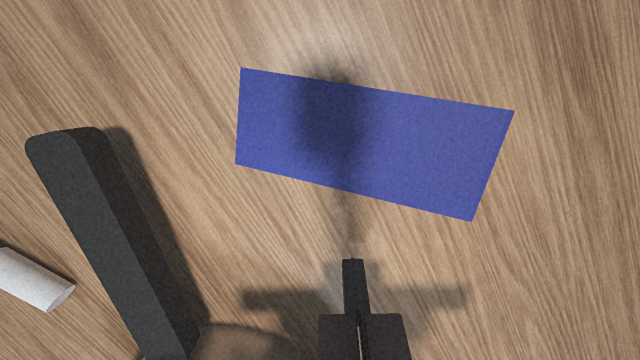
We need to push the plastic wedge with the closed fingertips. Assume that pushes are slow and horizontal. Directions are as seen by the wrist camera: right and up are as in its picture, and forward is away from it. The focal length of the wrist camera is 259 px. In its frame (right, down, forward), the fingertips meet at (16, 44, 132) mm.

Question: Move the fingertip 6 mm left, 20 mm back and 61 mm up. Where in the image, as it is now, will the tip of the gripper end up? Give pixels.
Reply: (344, 140)

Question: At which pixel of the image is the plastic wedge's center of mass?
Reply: (382, 144)

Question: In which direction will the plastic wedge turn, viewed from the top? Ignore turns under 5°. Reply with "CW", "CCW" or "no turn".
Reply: CW
